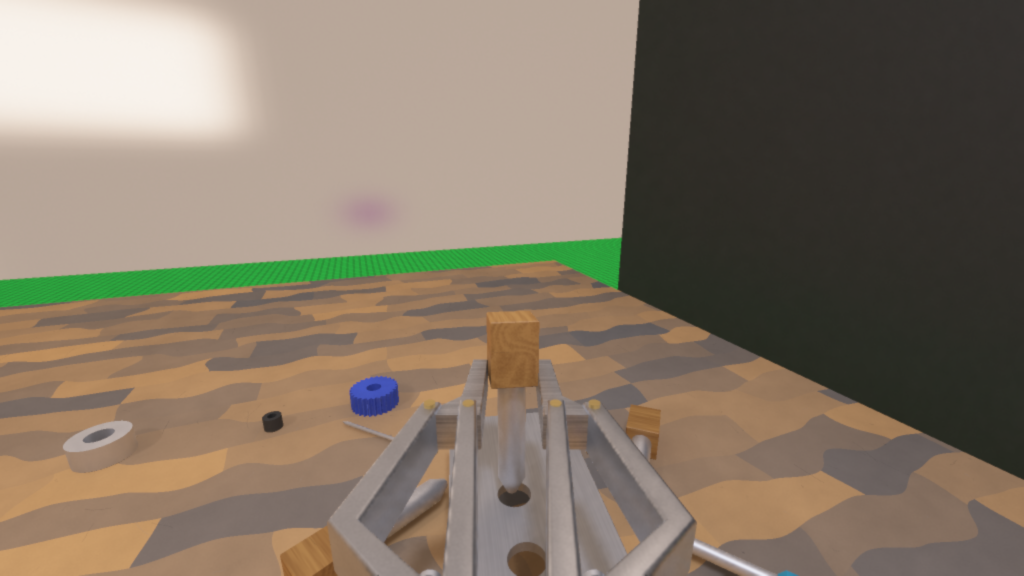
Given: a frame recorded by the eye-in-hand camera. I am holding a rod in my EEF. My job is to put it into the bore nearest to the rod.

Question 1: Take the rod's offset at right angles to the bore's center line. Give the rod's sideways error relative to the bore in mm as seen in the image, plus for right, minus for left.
-1.3 mm
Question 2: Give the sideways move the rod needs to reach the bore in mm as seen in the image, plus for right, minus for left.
+1.3 mm
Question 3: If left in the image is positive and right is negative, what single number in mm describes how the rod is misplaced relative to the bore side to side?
+1.3 mm
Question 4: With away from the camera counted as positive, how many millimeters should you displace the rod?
-1.1 mm
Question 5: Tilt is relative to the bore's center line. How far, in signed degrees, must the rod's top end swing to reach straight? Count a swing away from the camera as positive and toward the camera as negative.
-7.3°
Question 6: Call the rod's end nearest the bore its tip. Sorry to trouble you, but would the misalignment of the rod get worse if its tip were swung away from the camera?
No
